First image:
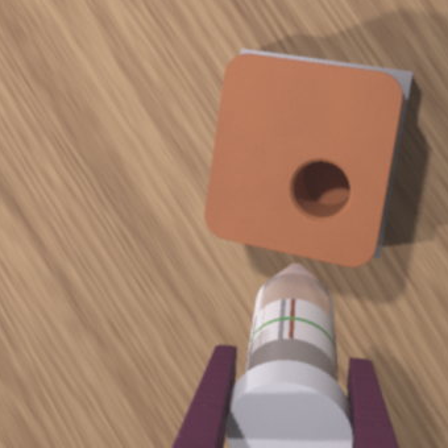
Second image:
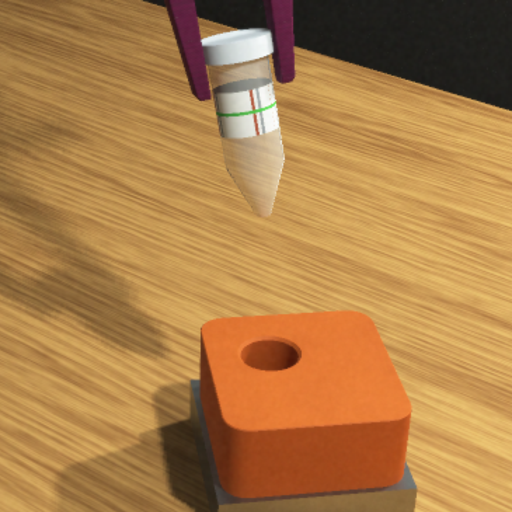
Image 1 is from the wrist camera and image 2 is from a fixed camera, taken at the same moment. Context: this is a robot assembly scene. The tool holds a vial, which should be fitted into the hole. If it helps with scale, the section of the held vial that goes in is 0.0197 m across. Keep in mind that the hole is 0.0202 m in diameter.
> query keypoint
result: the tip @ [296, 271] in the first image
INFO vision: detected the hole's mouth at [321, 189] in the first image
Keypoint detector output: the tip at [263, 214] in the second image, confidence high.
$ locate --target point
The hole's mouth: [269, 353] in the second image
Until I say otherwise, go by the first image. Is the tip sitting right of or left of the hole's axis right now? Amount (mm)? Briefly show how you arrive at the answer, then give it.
Tip at [296, 271], hole at [321, 189]
Gap along the axis ≈ 45.3 mm
Pushed straight in, it lands at [316, 234]
Its miss has a component of 4.0 px left
Scale that way ≈ 2.84 px/mm
Offset = 4.0 / 2.84 = 1.4 mm
So: 1.4 mm left
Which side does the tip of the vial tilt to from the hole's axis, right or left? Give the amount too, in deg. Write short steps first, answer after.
Tip at [296, 271]
50 mm back along its center line: [289, 399]
If it were straight, that would be at [257, 343]
The difference has a component of 31.5 px right
At about 4.92 px/mm, that's 31.5 / 4.92 = 6.4 mm
Its rear end leans asin(6.4 / 50) = 7° that way, so its tip points left
So: 7° left
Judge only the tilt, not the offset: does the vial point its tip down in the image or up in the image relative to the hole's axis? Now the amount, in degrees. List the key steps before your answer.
Tip at [296, 271]
50 mm back along its center line: [289, 399]
If it were straight, that would be at [257, 343]
The difference has a component of 56.0 px down in the image
At about 4.81 px/mm, that's 56.0 / 4.81 = 11.6 mm
Its rear end leans asin(11.6 / 50) = 13° that way, so its tip points up in the image
So: 13° up
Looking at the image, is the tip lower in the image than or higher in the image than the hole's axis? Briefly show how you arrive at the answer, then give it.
Tip at [296, 271], hole at [321, 189]
Gap along the axis ≈ 45.3 mm
Pushed straight in, it lands at [316, 234]
Its miss has a component of 44.5 px down in the image
Scale that way ≈ 2.79 px/mm
Offset = 44.5 / 2.79 = 15.9 mm
So: lower
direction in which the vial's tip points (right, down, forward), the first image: [0.14, -0.30, 0.94]
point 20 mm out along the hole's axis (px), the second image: [271, 303]
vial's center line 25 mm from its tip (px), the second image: [251, 142]
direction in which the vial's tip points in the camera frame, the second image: [0.16, 0.90, 0.41]
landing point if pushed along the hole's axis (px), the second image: [259, 329]
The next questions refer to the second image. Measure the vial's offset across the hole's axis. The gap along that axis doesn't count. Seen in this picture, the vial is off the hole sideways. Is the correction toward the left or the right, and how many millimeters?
Toward the right, 4.1 mm
